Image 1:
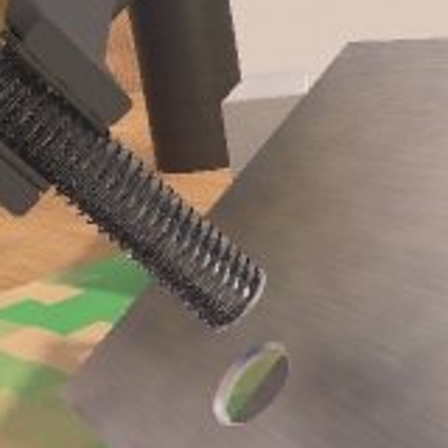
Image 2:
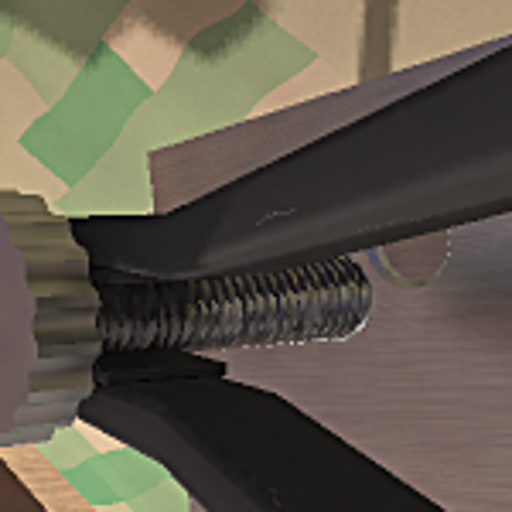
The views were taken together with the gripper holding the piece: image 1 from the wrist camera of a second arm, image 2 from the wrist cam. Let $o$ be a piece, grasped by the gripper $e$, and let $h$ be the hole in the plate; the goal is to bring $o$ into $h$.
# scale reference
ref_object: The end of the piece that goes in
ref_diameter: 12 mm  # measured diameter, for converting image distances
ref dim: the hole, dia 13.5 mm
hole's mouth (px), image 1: (251, 382)
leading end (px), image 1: (239, 302)
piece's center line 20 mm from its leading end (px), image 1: (140, 214)
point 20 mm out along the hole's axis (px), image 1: (163, 308)
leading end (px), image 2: (338, 295)
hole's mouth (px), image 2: (404, 233)
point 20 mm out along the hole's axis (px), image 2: (284, 237)
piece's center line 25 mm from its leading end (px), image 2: (200, 303)
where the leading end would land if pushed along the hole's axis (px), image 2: (405, 291)
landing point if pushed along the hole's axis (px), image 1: (286, 344)
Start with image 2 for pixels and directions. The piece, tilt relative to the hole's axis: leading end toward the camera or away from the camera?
away
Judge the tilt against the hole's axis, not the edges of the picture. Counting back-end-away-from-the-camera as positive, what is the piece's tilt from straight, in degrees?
-9 degrees
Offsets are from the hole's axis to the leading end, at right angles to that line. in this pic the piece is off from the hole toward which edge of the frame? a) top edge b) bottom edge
b
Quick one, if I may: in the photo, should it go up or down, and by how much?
Up, 8.0 mm
